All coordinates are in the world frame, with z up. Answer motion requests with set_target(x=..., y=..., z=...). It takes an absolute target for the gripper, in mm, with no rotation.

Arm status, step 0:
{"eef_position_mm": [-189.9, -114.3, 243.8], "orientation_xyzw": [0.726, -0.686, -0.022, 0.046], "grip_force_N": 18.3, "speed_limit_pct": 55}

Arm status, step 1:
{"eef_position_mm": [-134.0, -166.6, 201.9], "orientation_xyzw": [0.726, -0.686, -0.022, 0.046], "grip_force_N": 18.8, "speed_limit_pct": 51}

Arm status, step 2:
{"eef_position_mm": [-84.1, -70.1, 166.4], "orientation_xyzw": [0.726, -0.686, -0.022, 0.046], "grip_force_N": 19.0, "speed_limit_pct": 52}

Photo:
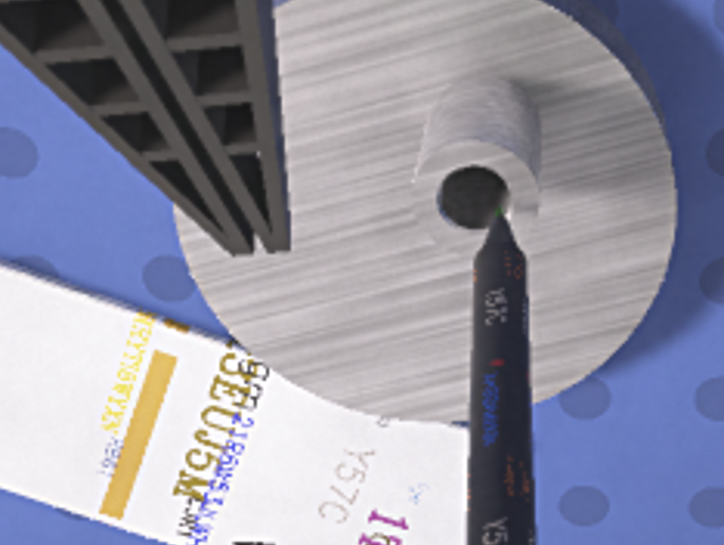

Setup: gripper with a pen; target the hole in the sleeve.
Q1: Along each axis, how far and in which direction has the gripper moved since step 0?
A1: [105.8, 44.2, -77.4]

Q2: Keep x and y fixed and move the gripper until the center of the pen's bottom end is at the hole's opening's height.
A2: set_target(x=-84.1, y=-70.1, z=164.9)

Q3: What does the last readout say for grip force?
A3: 19.0 N

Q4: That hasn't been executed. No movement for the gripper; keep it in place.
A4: set_target(x=-84.1, y=-70.1, z=166.4)
